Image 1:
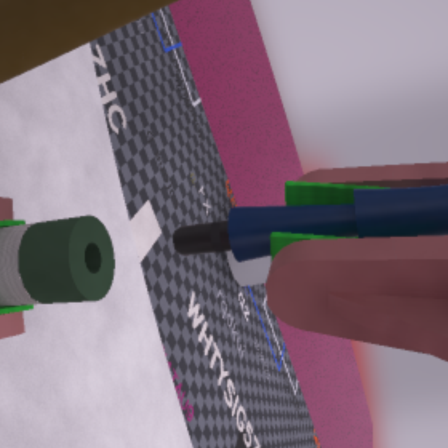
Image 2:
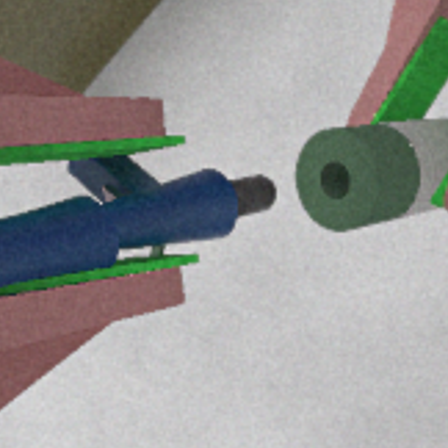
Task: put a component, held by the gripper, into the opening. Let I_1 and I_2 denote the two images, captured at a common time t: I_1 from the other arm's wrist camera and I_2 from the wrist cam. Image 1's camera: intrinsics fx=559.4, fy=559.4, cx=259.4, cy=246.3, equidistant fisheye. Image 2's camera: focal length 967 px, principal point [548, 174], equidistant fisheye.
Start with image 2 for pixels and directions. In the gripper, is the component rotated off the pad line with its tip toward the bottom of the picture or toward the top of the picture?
Up
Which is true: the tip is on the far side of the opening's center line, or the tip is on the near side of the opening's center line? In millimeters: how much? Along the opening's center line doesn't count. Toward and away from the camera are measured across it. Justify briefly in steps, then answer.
Image 2: tip at [265, 191], opening at [335, 180]
Image 1: tip at [177, 241], opening at [93, 258]
Let g be the gap along the axis, d the offset away from image 2's camera, and s the offset downward in image 2
s ≈ 0.0 mm
In image 2 it looks 8.5 mm out along the axis: 0.62 g + 0.79 d = 8.5
In image 1 it looks -1.2 mm across the axis (down is positive): 0.78 d - 0.62 s = -1.2
Solving: g = 15.7 mm, d = -1.5 mm
So: Near side, 1.5 mm
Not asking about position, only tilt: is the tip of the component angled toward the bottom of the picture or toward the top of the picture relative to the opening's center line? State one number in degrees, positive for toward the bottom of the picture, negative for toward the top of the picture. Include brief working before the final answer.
Tip at [265, 191]
30 mm back along its center line: [67, 236]
If it were straight, that would be at [66, 225]
The difference has a component of 11.0 px toward the bottom of the picture
At about 10.41 px/mm, that's 11.0 / 10.41 = 1.1 mm
Its back end leans asin(1.1 / 30) = 2° that way, so its tip points toward the top of the picture
So: -2
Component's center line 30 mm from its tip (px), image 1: [380, 217]
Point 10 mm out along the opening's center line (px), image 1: [147, 252]
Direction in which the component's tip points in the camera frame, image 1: [-0.97, 0.11, 0.24]
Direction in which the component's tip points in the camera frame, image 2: [0.42, -0.13, 0.90]
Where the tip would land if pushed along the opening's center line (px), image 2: [344, 178]
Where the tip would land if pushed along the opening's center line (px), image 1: [89, 250]
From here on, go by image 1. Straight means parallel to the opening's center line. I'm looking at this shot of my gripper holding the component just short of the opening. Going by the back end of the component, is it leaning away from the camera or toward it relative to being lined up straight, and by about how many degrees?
Away from the camera, 2°
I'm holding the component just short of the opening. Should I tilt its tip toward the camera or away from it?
Away from the camera.
